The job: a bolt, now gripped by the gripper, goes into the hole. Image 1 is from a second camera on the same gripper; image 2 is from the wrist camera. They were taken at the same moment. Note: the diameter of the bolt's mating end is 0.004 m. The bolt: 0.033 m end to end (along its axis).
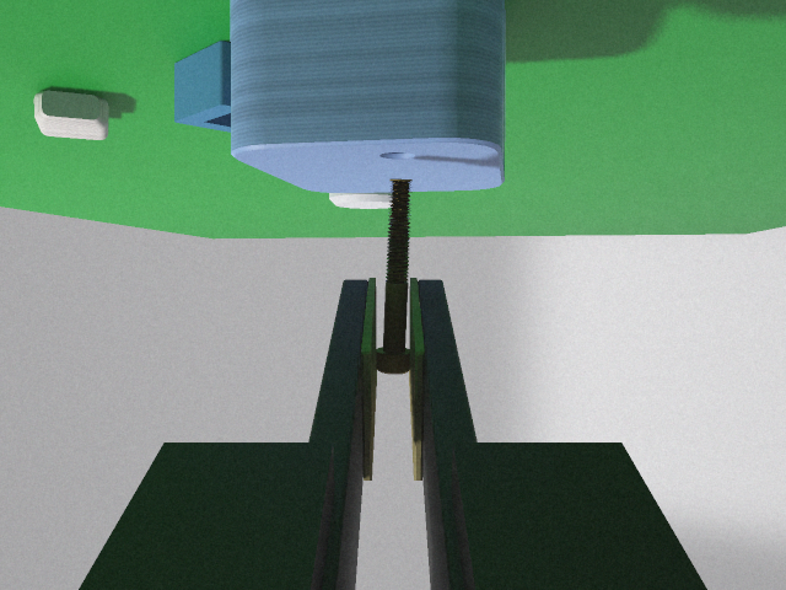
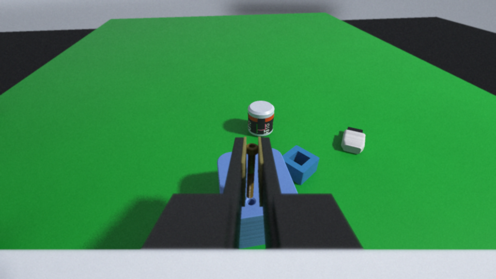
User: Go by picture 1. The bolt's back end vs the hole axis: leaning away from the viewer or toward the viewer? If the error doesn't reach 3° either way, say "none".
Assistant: Away
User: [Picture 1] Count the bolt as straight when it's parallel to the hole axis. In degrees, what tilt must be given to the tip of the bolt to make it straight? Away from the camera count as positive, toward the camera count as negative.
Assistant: +9°
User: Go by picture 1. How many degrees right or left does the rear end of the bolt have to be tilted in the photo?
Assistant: 2° right.
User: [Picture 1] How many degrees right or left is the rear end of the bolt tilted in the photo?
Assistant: 2° left.
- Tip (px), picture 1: (401, 179)
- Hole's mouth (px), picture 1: (397, 155)
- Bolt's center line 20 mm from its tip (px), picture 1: (396, 298)
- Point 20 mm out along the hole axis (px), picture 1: (397, 277)
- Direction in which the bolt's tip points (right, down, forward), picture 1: [0.04, -0.98, -0.17]
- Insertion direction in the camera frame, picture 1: [0.00, -1.00, -0.02]
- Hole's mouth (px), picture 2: (250, 201)
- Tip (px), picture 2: (249, 196)
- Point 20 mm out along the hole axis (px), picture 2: (250, 177)
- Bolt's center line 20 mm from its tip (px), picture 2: (251, 167)
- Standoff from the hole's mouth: 4 mm
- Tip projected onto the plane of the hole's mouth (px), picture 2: (249, 200)
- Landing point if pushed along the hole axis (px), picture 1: (401, 156)
